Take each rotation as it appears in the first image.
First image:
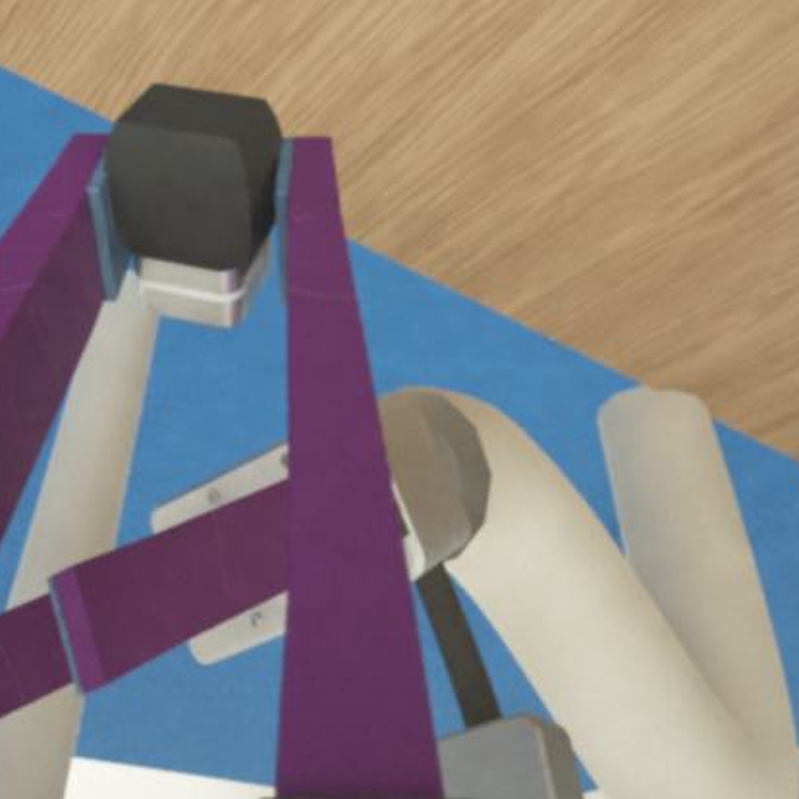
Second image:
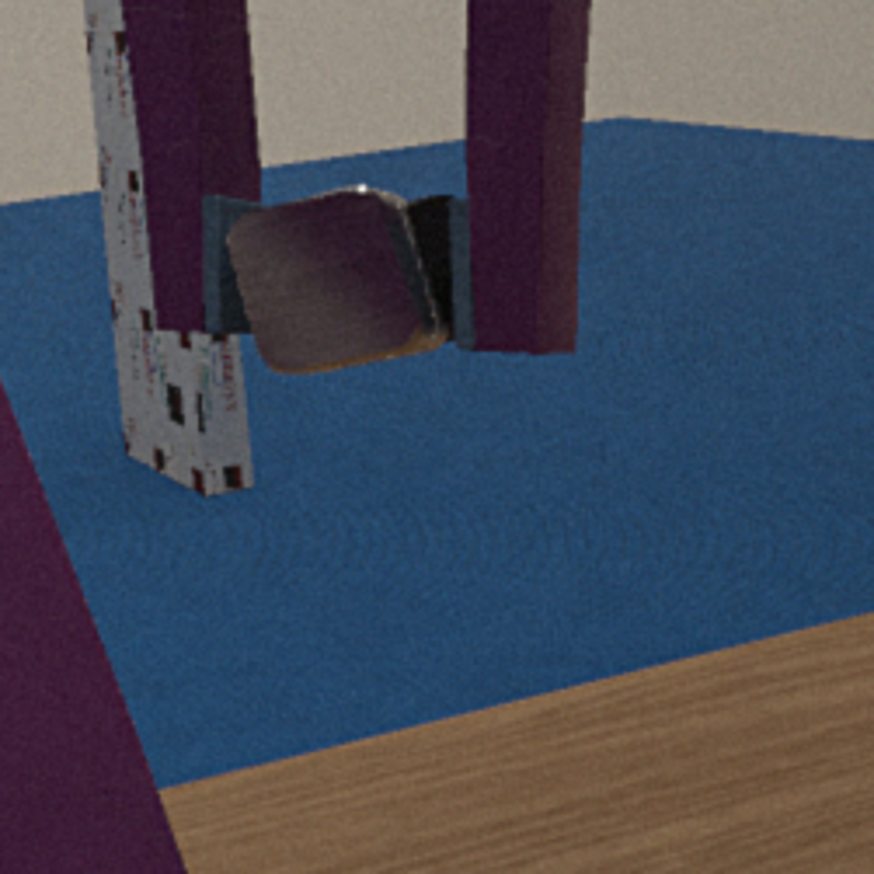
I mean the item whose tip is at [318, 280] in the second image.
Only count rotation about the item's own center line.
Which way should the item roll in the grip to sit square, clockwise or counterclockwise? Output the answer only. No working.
Counterclockwise
